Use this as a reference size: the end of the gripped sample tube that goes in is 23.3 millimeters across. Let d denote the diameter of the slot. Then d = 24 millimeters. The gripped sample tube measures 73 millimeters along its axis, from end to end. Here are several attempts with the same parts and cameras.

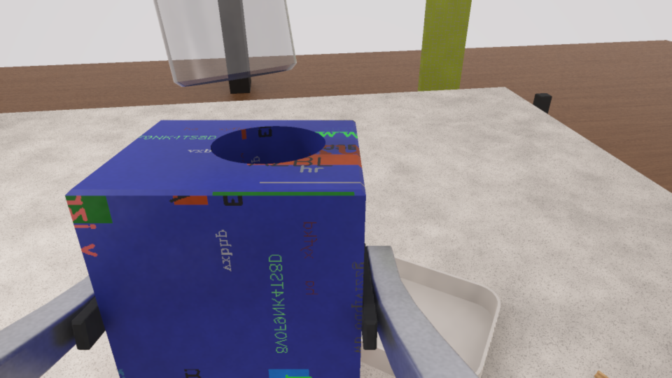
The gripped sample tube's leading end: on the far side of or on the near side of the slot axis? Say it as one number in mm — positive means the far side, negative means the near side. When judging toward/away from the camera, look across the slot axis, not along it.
-1.4

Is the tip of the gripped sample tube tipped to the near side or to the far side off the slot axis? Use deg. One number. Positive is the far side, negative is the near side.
-9.1

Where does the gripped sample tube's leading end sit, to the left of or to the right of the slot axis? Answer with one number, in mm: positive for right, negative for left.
-5.1

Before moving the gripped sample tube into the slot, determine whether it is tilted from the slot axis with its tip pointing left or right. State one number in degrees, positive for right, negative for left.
6.8

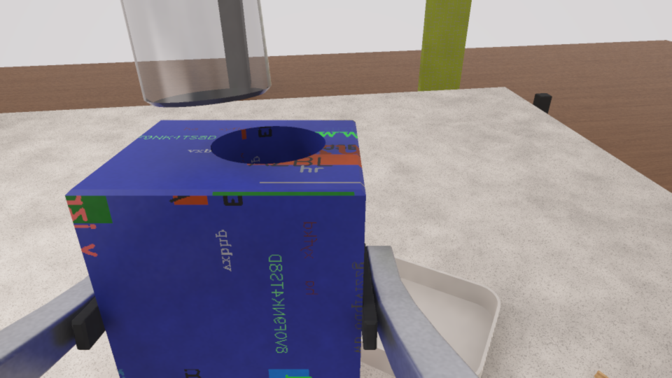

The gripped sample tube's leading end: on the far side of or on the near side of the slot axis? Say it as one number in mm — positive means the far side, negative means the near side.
-2.9

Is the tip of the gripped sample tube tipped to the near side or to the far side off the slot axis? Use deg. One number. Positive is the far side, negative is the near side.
-5.3

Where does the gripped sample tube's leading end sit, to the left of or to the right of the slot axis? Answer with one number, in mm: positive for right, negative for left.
-10.5

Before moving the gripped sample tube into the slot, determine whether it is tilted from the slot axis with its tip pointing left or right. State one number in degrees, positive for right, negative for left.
3.5

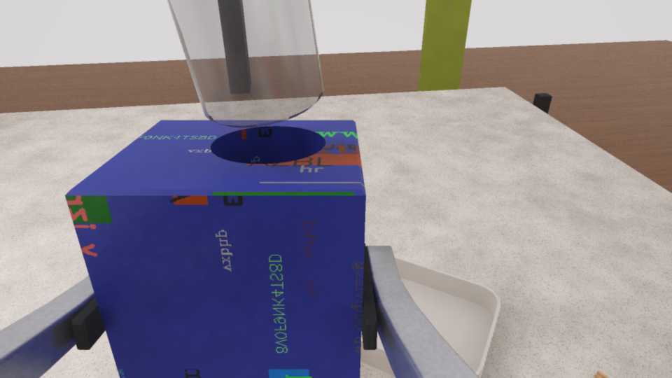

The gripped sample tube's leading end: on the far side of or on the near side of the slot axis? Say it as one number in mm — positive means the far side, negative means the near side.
-3.7

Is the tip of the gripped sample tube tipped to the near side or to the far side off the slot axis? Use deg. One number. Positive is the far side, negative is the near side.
8.4

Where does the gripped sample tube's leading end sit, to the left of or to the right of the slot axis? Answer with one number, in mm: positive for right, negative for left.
-0.2

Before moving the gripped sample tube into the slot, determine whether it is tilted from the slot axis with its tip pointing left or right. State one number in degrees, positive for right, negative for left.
8.6

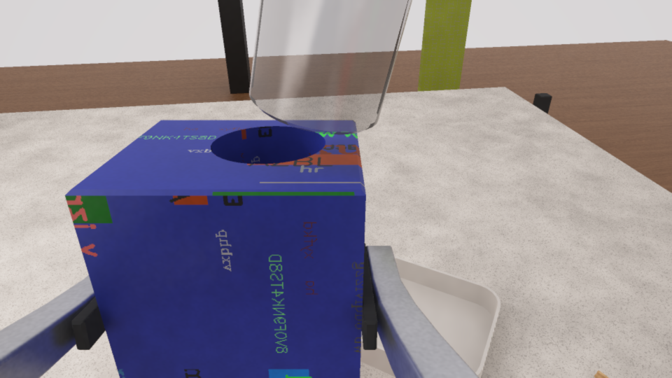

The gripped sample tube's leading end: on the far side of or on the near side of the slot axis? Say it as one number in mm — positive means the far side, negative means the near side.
-11.3

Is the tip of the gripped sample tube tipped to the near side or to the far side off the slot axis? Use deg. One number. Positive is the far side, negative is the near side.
6.6

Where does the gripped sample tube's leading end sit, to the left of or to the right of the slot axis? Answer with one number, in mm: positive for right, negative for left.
9.0

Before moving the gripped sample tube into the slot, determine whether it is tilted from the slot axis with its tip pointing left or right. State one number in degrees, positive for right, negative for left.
-11.6

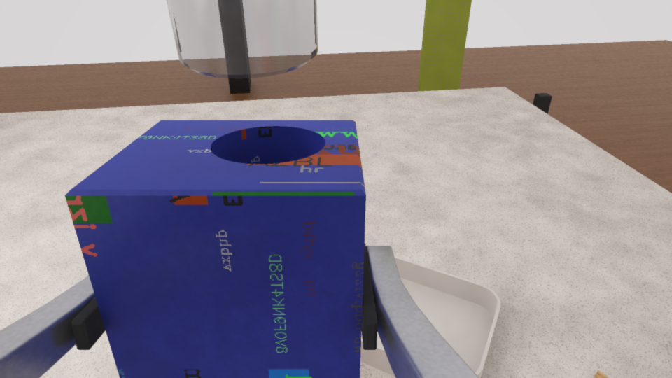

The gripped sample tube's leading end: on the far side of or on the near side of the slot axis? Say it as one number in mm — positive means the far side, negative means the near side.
-9.5

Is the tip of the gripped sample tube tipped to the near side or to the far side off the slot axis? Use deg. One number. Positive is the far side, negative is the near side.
9.1

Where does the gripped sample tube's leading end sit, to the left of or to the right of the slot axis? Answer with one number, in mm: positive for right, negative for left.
-2.2

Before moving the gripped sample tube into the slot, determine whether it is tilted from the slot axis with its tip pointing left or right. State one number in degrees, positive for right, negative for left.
2.1

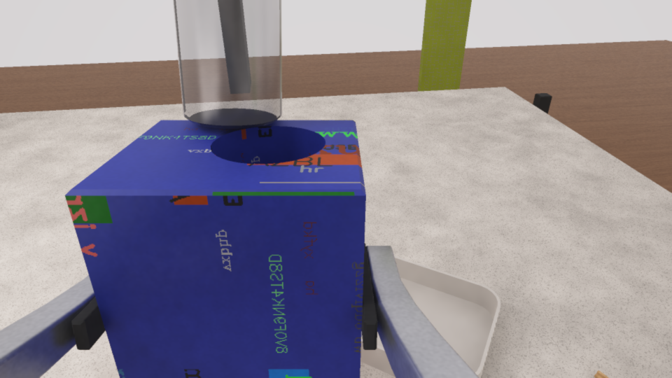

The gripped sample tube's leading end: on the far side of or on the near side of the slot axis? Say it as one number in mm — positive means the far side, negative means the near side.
18.2

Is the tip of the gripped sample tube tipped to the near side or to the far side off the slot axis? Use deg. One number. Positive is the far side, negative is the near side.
-2.0

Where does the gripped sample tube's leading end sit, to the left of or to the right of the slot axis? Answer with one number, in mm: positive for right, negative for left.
-7.3

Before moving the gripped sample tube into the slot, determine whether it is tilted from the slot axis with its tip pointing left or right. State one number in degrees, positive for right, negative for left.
-3.0

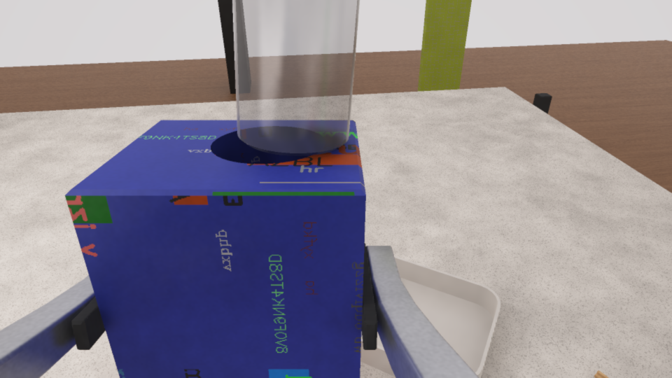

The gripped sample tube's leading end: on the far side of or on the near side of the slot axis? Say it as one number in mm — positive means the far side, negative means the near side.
0.2

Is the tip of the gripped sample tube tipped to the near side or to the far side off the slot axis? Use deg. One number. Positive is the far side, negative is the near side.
1.0

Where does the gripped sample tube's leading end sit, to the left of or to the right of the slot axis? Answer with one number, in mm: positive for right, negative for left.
5.3

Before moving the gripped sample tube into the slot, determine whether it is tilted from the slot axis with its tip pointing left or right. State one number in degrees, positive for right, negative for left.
-3.6

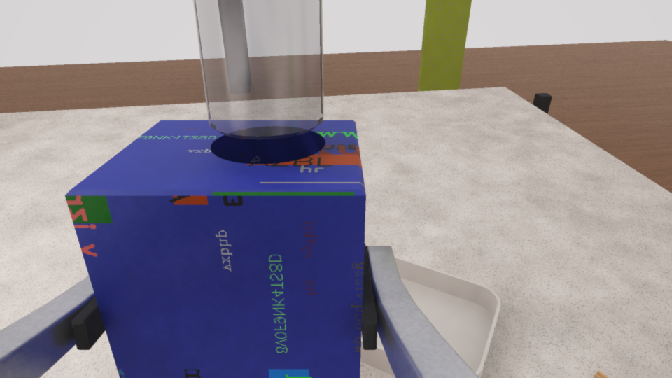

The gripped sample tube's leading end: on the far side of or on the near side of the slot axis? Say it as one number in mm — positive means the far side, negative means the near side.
0.0

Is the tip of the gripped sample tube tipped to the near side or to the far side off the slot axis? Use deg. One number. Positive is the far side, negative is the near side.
0.0

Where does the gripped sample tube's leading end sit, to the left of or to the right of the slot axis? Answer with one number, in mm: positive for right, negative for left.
0.0

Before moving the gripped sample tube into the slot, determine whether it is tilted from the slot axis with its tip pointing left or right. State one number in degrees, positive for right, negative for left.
0.0
